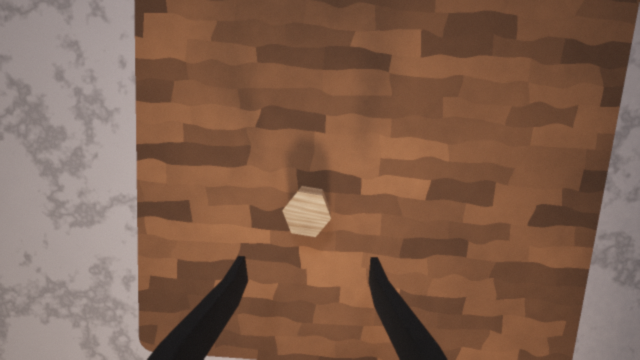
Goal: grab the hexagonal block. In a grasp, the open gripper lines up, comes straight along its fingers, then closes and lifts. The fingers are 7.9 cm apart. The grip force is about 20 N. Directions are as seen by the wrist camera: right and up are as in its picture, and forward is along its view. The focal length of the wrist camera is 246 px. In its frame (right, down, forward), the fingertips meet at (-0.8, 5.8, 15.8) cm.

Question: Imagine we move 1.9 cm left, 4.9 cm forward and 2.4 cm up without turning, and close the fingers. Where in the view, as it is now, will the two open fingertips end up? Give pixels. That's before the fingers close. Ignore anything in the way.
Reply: (241, 219) and (335, 220)

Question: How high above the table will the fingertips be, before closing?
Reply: 1.9 cm

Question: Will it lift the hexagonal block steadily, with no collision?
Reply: Yes.

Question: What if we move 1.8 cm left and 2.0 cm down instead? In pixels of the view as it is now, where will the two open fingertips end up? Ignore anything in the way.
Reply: (219, 300) and (341, 301)

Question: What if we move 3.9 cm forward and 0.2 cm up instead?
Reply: (261, 248) and (359, 249)

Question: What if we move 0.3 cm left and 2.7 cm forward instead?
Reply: (253, 256) and (357, 256)

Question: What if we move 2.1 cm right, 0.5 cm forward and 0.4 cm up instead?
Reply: (280, 260) and (399, 261)

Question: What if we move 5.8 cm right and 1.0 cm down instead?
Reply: (337, 285) and (460, 286)

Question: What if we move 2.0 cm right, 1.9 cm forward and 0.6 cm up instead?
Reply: (281, 251) and (391, 252)
